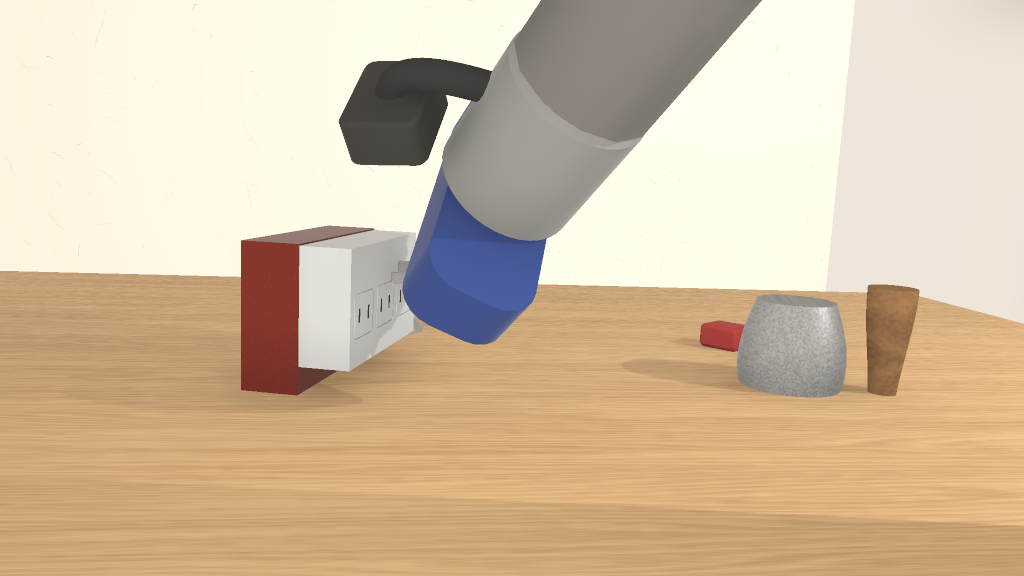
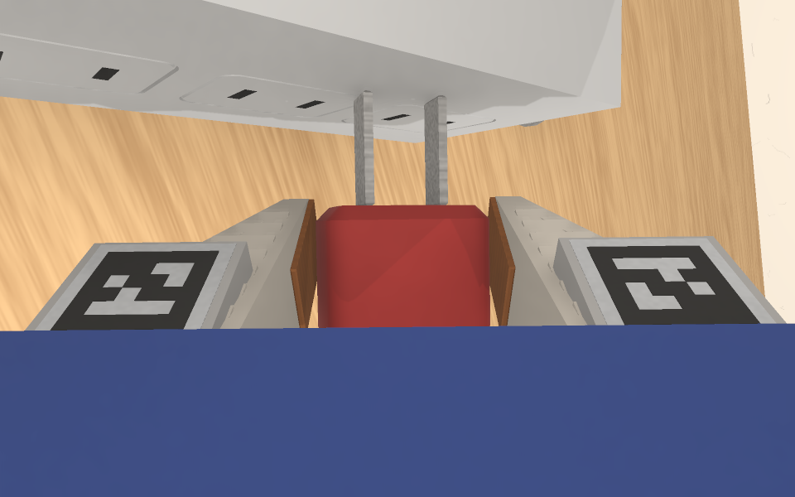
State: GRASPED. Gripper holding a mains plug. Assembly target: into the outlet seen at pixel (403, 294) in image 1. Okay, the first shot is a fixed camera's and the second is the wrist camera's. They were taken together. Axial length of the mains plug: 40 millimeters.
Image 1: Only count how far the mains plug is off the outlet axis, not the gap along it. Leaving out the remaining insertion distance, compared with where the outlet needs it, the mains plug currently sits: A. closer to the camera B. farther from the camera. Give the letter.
A
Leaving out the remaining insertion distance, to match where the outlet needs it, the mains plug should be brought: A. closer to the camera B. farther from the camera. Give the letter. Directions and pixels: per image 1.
B
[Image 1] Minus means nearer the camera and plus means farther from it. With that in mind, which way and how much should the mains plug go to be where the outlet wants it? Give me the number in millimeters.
+20 mm
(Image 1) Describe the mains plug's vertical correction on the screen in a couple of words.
Move it down
